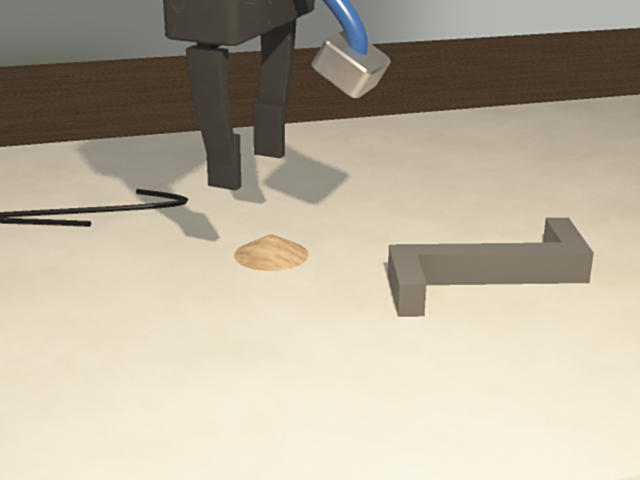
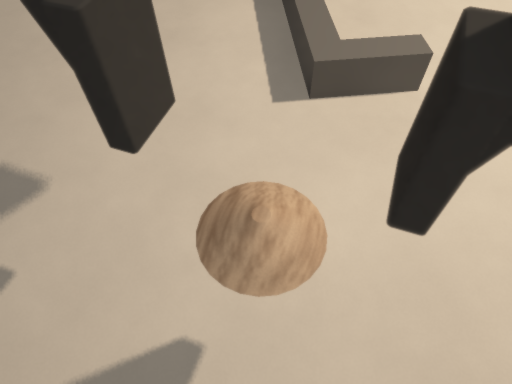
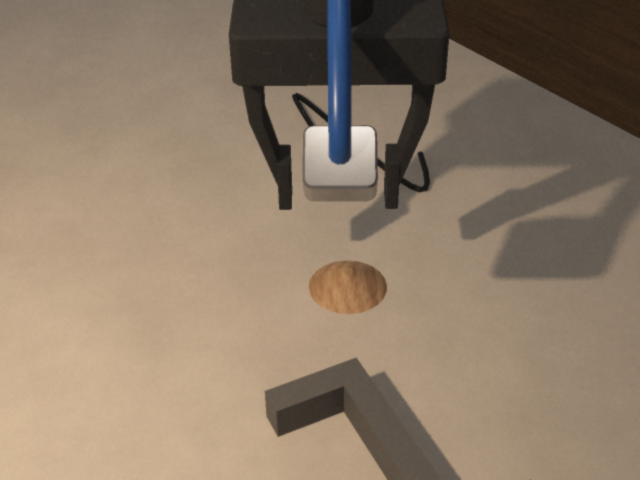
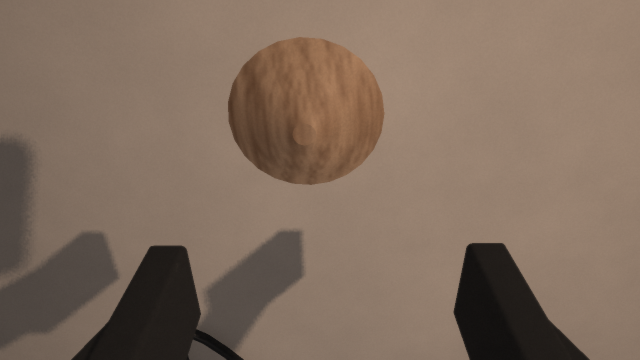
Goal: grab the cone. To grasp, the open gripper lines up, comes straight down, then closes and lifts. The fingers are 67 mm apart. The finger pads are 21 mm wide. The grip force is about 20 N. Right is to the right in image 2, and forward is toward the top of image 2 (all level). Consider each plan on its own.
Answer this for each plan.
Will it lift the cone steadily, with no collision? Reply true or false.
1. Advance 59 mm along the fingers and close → false
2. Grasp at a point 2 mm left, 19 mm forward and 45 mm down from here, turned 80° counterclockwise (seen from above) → false
